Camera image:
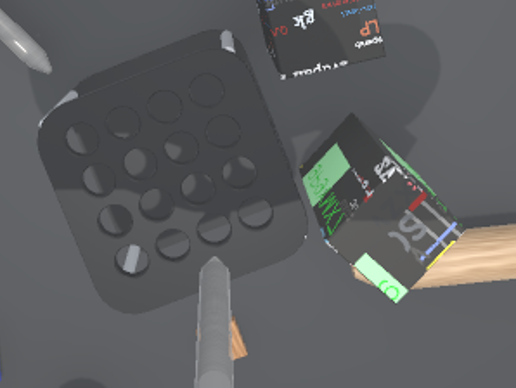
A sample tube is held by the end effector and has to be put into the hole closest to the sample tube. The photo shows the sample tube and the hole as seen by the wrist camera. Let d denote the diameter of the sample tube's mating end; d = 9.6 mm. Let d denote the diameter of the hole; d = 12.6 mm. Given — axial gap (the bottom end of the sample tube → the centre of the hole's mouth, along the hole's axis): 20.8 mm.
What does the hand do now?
It's lined up and straight, so guide it straight in.

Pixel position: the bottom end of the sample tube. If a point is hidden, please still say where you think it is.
(214, 259)

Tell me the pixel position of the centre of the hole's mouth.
(214, 230)

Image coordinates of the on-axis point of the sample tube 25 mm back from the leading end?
(214, 308)

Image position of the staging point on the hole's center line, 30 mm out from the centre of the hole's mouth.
(213, 278)

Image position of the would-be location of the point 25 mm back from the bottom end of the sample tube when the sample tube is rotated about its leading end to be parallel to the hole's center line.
(214, 308)

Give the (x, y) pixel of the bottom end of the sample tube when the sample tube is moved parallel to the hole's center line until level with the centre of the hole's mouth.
(214, 228)
